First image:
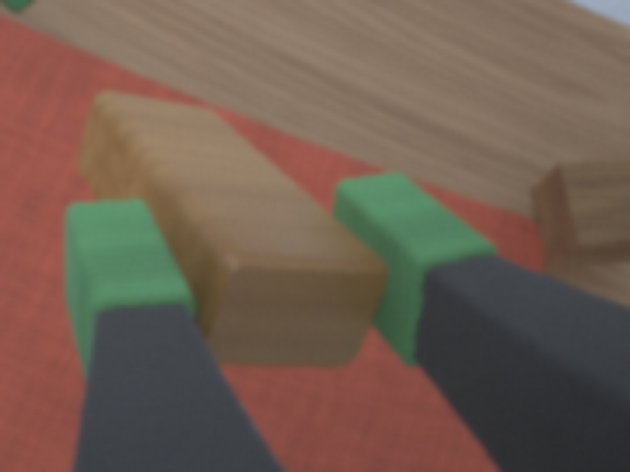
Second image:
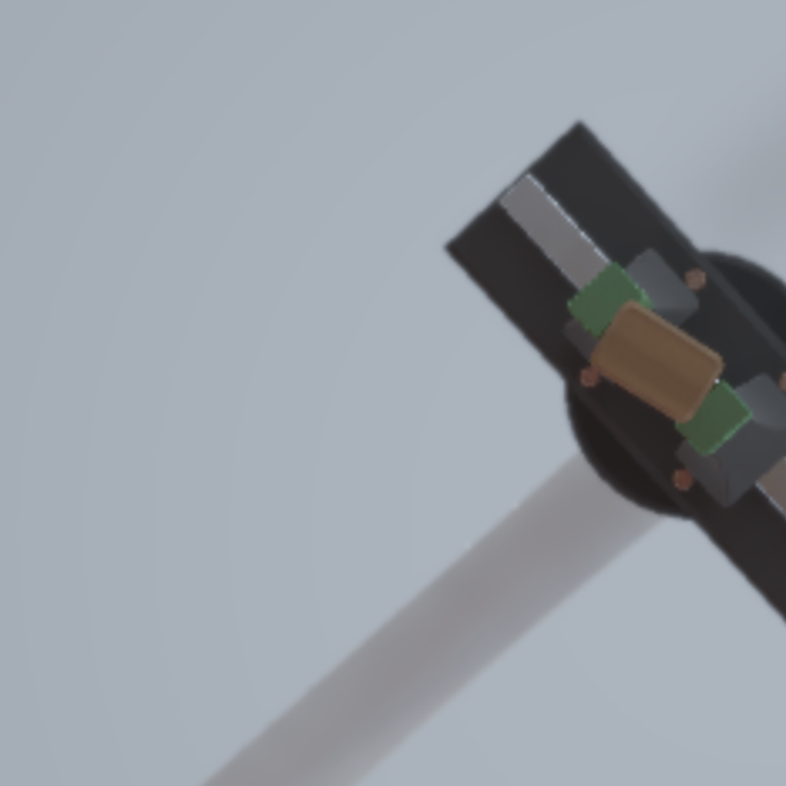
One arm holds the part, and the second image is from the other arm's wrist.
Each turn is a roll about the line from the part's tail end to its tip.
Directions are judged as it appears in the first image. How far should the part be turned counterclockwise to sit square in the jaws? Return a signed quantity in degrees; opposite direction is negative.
15.1
